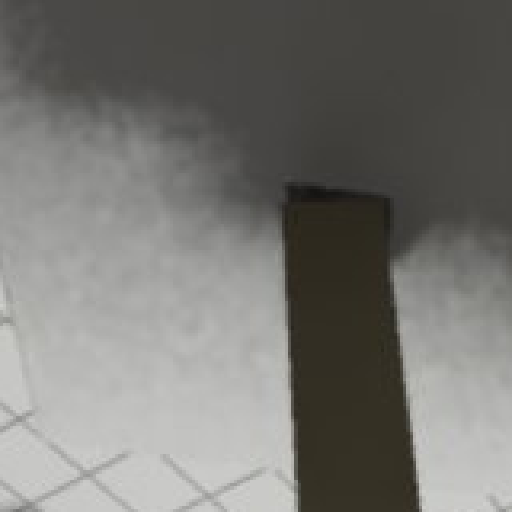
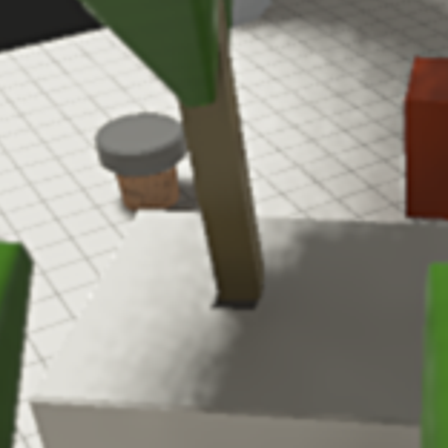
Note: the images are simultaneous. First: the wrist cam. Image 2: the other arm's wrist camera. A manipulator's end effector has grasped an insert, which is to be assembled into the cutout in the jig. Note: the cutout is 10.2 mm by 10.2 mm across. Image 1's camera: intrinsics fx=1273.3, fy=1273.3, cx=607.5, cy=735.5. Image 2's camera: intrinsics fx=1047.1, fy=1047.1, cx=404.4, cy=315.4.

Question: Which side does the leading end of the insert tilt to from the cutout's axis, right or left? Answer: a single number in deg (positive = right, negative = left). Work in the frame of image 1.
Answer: -9

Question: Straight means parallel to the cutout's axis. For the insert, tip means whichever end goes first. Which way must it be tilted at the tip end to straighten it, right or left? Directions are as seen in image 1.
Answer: right

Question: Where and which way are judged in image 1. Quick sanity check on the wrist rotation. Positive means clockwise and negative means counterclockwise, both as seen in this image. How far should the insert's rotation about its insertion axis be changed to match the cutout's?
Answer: 6°

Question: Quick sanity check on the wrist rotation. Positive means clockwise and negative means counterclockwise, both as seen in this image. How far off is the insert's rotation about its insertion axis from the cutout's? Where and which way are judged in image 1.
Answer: -6°

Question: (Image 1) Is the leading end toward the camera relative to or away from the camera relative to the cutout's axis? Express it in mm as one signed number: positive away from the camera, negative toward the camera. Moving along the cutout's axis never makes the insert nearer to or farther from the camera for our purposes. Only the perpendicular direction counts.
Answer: -1.3
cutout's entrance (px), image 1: (338,236)
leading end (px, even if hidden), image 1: (336,242)
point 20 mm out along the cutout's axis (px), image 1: (315,364)
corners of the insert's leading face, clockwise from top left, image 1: (285,204), (377,200), (384,277), (297,281)
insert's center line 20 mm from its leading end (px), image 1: (348,373)
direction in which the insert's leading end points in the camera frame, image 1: [-0.17, -0.82, 0.55]
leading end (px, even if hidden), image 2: (242,286)
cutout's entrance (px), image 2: (238,295)
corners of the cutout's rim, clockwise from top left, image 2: (221,281), (264,283), (254,309), (211,307)
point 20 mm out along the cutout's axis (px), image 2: (228,222)
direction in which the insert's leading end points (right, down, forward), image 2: [0.02, 0.69, 0.73]
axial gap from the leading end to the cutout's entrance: 2.7 mm
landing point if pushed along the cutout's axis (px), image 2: (243,295)
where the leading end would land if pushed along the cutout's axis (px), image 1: (339,226)

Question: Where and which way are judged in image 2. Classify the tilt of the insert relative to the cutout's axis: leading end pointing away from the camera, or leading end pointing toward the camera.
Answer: away

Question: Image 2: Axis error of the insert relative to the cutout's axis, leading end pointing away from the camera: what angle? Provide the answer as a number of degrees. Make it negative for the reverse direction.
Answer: +9

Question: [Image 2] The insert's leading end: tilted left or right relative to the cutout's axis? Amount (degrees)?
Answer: 2° right

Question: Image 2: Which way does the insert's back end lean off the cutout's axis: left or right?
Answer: left
